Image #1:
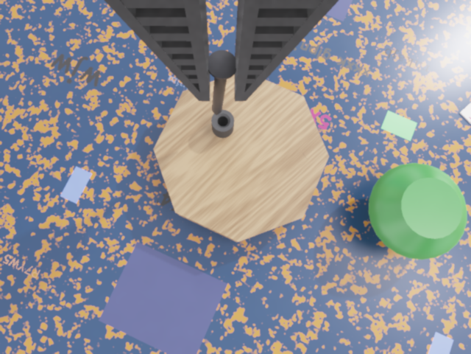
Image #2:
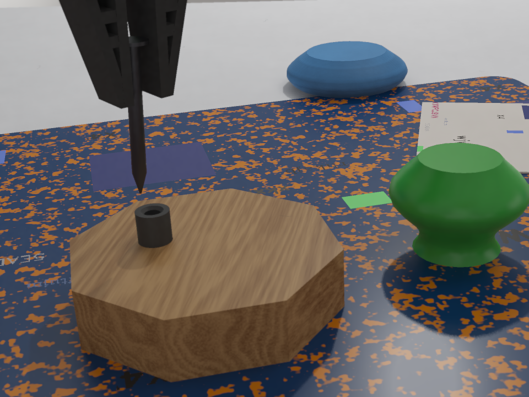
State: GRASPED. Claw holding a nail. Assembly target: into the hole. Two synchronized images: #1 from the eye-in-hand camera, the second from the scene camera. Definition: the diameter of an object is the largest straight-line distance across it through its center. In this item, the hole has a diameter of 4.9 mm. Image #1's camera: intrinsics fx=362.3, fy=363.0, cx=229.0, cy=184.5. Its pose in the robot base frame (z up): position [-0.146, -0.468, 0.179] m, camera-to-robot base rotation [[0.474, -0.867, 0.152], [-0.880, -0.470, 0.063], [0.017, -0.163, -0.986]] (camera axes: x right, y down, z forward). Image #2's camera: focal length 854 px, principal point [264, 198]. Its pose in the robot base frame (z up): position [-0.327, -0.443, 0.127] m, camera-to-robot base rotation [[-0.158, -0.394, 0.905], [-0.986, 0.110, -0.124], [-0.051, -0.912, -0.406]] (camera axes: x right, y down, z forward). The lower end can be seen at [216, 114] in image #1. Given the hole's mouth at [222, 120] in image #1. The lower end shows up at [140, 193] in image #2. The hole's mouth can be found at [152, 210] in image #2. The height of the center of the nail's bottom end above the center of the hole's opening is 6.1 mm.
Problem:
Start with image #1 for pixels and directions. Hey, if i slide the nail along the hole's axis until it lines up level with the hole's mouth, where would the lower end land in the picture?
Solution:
[216, 119]

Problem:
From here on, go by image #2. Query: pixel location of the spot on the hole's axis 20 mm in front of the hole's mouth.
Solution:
[144, 146]

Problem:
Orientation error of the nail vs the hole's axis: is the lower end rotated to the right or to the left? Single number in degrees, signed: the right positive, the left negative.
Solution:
-3

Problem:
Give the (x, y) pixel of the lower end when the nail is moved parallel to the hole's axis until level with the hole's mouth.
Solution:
[142, 212]

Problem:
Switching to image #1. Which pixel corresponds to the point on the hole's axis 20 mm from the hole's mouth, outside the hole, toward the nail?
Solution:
[222, 103]

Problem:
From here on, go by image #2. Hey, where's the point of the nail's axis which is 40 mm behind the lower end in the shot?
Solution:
[132, 55]

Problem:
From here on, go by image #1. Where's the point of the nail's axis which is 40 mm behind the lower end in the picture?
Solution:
[221, 70]

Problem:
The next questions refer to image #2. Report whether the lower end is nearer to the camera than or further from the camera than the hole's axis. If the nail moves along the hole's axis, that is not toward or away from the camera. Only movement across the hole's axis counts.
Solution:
nearer

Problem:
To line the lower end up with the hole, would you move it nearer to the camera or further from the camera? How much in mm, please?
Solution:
further, 0.8 mm

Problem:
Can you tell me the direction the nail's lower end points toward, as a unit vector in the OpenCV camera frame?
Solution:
[0.00, 0.93, 0.37]

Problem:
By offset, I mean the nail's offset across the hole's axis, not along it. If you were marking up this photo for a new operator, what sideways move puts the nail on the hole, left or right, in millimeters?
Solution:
Right, 2.7 mm

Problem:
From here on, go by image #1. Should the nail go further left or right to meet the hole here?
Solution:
right

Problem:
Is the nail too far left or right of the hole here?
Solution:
left
